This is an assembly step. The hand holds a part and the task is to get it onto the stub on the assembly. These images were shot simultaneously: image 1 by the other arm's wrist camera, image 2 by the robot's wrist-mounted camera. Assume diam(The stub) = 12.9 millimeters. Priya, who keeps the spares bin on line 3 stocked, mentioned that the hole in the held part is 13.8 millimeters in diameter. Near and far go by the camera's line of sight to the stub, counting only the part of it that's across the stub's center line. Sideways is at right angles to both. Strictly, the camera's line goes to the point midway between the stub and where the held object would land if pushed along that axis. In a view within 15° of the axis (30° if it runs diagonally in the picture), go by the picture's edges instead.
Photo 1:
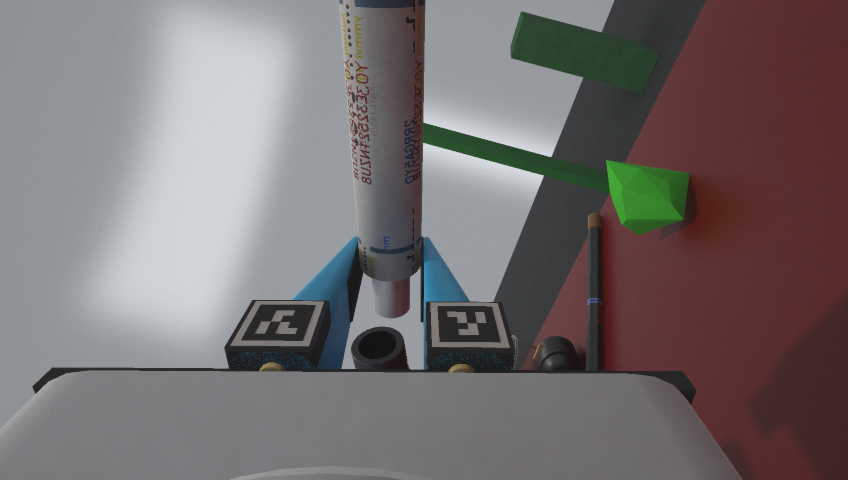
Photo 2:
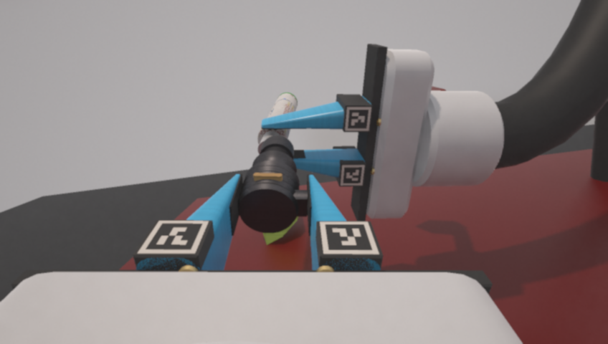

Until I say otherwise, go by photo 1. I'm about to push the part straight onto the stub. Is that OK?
Not yet. Tilt the part's back end 7° to the left and 3° away from the viewer, pivoting on its leading end. Shift the part 5.7 mm to the right and 7.0 mm away from the viewer. Then slide it straight on.
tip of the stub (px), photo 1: (392, 305)
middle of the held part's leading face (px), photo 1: (377, 344)
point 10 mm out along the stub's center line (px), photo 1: (392, 325)
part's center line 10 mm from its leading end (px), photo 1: (381, 364)
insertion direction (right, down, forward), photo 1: [0.02, -0.83, -0.56]
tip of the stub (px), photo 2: (268, 150)
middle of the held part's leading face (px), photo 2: (277, 150)
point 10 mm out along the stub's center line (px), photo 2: (265, 156)
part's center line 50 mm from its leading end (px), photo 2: (268, 203)
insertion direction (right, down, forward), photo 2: [0.05, -0.43, 0.90]
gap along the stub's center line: 11.7 mm
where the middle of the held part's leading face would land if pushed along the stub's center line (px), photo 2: (280, 143)
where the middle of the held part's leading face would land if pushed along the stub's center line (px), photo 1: (376, 320)
